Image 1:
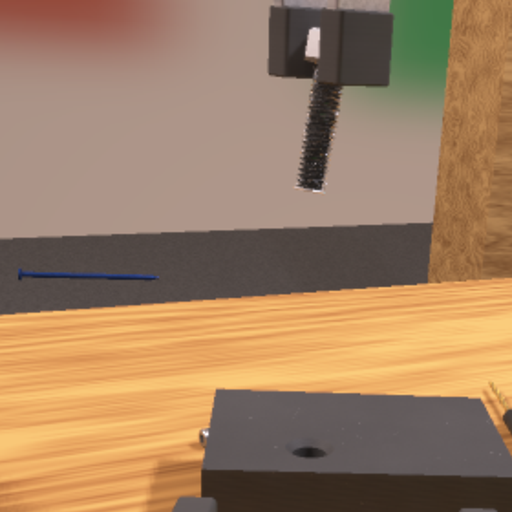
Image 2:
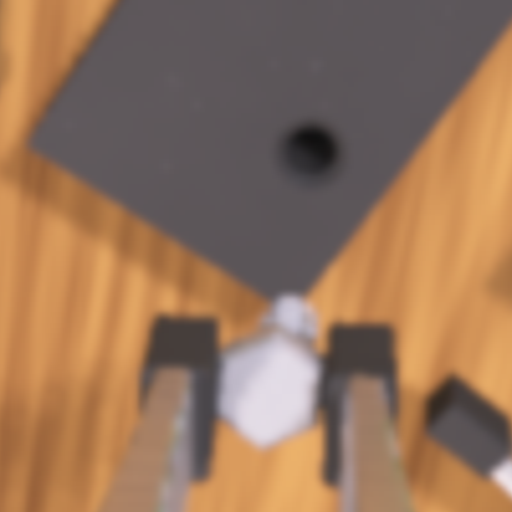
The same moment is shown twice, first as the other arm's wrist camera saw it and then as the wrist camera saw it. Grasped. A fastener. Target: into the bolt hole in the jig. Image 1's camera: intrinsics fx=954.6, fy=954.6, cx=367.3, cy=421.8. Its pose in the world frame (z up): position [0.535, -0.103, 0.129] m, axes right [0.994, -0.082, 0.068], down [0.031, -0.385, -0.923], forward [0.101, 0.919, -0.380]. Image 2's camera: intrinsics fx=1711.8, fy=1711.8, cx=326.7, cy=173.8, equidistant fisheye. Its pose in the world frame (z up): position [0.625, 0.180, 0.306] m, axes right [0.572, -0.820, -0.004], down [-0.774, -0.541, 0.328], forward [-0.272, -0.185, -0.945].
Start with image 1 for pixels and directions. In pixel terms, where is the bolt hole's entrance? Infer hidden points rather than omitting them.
(309, 447)
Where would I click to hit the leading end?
(309, 191)
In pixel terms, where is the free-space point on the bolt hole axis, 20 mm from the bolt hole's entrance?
(313, 377)
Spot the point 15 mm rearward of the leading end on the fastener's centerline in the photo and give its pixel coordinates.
(320, 127)
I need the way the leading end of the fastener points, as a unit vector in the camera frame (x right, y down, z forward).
[-0.19, 0.96, 0.22]
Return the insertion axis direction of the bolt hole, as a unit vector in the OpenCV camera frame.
[-0.07, 0.92, 0.38]
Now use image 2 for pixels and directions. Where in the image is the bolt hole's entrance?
(311, 154)
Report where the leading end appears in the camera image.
(290, 324)
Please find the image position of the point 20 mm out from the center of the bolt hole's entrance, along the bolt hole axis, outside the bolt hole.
(309, 193)
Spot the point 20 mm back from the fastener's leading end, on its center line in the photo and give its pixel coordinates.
(278, 360)
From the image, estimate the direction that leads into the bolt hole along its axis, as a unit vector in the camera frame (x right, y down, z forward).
[0.00, -0.33, 0.94]
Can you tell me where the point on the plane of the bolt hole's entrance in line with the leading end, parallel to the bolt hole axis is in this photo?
(299, 166)
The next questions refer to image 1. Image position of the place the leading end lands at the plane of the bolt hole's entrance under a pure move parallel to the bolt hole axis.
(298, 446)
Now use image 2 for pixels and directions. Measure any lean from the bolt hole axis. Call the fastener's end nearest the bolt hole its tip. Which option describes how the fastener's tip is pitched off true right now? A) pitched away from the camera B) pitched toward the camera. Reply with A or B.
A
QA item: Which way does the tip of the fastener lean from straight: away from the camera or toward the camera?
The tip leans 11.1° away from the camera.
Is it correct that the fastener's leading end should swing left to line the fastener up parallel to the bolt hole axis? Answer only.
yes
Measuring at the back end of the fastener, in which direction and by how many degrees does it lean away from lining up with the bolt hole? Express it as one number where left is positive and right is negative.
+3.2°
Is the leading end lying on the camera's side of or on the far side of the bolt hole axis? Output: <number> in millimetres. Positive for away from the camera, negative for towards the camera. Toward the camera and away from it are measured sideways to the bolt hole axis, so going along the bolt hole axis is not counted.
+2.4
